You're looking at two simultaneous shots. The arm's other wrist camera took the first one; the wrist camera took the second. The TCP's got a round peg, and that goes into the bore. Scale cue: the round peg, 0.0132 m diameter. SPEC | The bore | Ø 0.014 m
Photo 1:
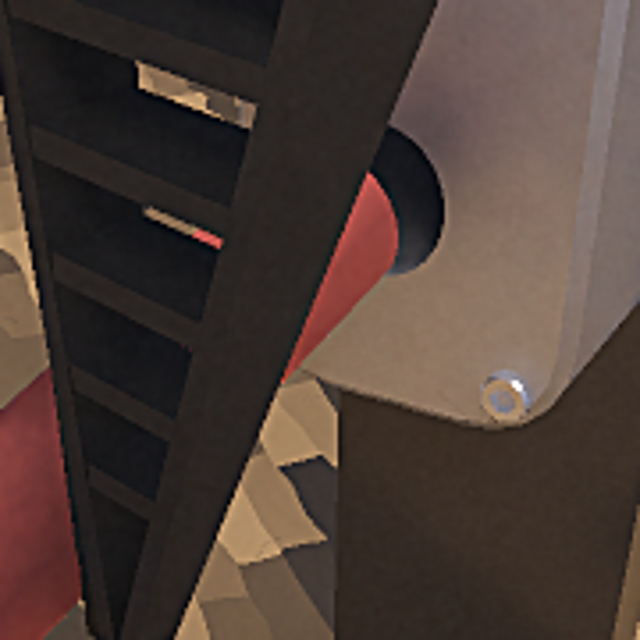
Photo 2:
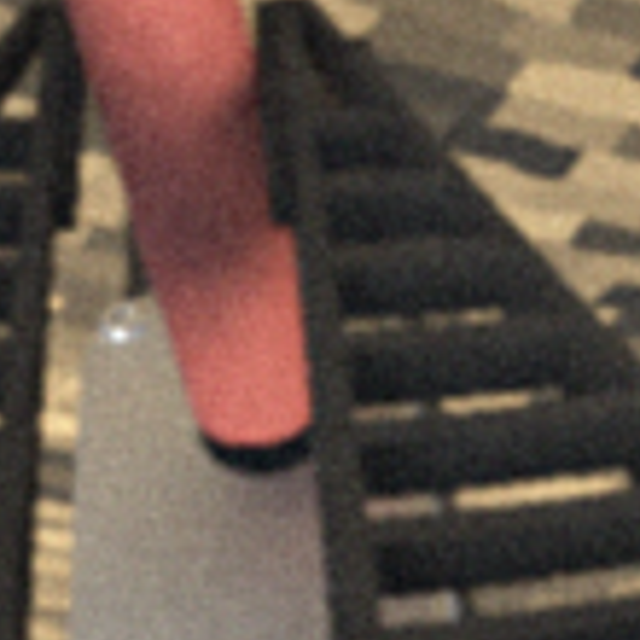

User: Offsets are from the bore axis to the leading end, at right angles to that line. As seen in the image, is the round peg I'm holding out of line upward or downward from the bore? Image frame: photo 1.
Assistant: upward
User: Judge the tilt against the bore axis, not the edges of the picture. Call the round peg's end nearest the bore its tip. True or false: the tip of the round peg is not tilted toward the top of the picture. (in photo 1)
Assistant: False
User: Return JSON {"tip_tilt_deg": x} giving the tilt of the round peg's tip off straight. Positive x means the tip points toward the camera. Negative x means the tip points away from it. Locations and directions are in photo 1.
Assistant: {"tip_tilt_deg": 7.8}
